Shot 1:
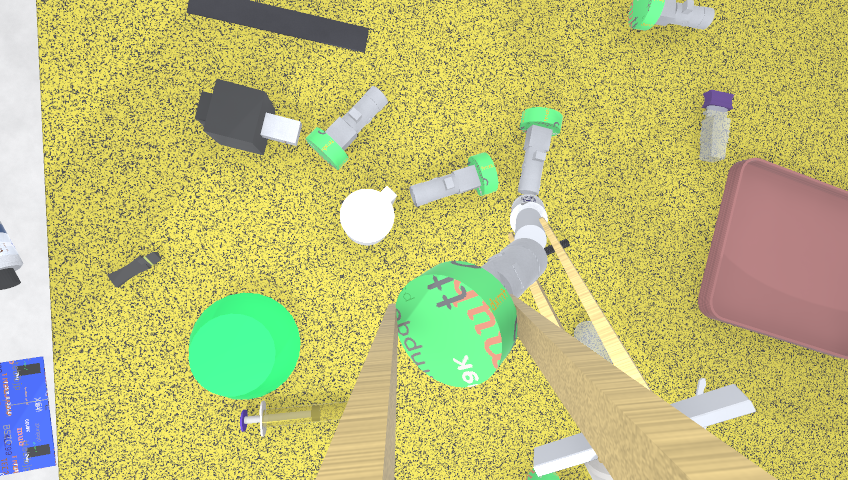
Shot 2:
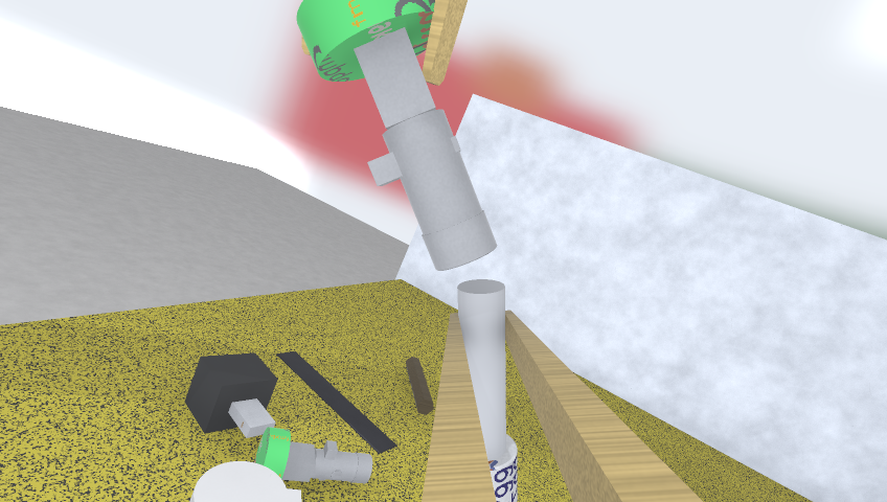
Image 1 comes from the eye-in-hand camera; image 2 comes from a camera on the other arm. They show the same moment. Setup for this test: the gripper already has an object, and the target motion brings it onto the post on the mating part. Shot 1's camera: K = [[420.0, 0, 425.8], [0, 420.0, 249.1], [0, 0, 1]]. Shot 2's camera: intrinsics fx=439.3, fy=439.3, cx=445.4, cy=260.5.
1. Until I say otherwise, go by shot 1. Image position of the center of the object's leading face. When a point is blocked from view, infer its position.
x=526, y=258

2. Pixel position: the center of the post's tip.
x=530, y=240

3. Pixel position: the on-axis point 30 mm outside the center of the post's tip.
x=531, y=256

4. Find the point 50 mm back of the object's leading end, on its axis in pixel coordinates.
x=475, y=303

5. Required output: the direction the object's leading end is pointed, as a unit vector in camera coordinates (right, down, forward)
[0.53, -0.29, 0.80]

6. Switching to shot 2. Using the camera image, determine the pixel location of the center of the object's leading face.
x=466, y=257

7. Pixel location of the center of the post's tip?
x=481, y=286

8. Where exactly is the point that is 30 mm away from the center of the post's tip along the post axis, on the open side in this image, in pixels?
x=478, y=183

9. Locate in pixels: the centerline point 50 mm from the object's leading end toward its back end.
x=397, y=82

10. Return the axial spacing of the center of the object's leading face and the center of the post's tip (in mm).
10 mm

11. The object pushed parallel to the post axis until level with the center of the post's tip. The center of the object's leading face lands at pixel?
x=467, y=291

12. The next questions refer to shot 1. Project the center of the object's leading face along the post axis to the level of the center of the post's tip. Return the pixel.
x=526, y=253

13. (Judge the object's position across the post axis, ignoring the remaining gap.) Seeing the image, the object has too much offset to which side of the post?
The left

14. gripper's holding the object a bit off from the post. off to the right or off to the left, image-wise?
to the left

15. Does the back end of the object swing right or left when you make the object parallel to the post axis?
Right

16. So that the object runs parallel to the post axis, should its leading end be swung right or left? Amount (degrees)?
Left, 19°

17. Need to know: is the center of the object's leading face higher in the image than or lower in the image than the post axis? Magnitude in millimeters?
Lower, 6 mm

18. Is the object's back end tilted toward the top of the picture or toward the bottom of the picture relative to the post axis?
Down

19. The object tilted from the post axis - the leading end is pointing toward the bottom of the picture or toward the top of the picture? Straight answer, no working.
Up

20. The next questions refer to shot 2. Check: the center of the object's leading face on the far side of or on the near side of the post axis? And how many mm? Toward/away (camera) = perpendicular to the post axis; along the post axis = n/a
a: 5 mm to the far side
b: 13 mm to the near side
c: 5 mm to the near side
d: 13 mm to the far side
c

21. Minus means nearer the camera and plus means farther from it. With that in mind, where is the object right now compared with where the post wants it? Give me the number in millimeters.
-5 mm
